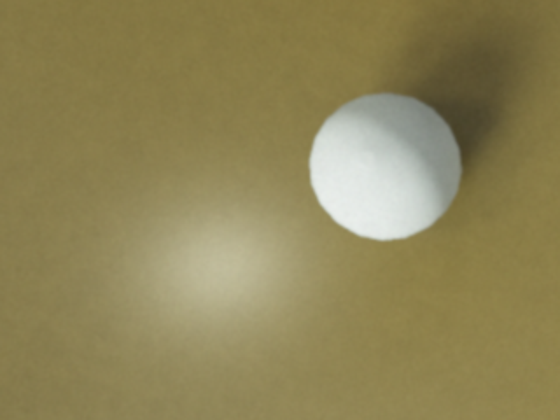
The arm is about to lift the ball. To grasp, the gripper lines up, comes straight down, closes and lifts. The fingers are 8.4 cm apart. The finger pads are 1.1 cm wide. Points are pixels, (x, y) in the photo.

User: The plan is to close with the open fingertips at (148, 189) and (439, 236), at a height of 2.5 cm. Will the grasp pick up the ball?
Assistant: No
